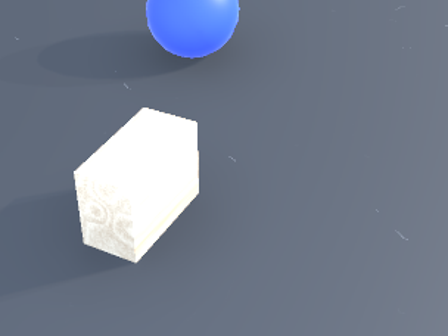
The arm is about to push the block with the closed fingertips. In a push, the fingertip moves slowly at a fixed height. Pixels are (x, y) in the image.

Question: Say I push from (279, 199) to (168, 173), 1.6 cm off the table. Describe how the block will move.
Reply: It slides, and turns counterclockwise by about 30° (seen from above).
